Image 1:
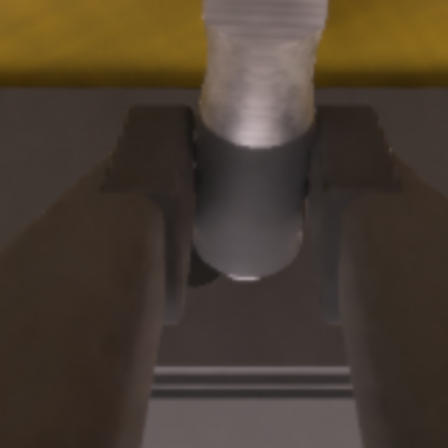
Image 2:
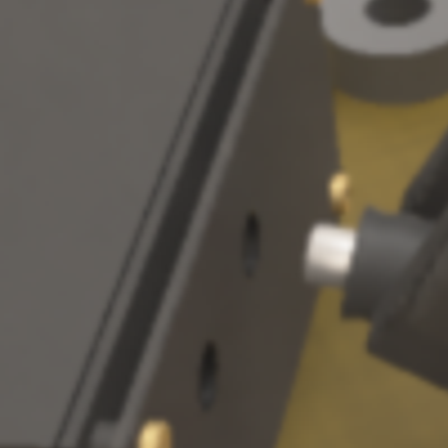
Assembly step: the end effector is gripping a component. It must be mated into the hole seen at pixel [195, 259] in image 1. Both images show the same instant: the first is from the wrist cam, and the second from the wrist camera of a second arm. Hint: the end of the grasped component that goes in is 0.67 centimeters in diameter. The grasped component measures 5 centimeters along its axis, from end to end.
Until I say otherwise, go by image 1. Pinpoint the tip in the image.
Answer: (244, 260)

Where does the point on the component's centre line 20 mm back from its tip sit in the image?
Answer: (254, 144)

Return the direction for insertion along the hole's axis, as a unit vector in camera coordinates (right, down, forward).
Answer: [0.00, 0.64, 0.77]

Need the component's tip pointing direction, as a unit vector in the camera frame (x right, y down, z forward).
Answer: [-0.06, 0.77, 0.64]

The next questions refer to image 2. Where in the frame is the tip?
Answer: (311, 253)

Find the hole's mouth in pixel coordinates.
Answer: (251, 245)

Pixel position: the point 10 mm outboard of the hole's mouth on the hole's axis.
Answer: (335, 248)

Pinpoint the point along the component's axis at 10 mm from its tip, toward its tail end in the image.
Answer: (398, 271)

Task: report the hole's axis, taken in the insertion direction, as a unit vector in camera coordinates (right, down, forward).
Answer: [-1.00, -0.03, 0.09]

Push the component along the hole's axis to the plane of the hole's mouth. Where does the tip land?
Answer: (233, 250)

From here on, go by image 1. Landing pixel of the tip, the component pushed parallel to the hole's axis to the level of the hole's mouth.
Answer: (245, 293)

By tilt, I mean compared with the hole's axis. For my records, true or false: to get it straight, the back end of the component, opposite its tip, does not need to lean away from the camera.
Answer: True

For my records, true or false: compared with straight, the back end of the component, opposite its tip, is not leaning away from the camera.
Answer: False

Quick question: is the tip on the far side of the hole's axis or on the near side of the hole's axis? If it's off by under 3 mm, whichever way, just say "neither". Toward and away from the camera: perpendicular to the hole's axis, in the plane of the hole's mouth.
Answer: Near side

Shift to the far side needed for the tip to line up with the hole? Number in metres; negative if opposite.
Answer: 0.0056

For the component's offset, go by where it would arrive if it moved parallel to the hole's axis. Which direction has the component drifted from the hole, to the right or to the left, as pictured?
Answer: It has drifted to the right.

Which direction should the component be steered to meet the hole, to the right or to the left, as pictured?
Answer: It should be steered to the left.

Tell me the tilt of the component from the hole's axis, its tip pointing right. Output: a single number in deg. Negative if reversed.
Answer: -4

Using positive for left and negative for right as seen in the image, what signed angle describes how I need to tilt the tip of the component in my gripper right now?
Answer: -4°
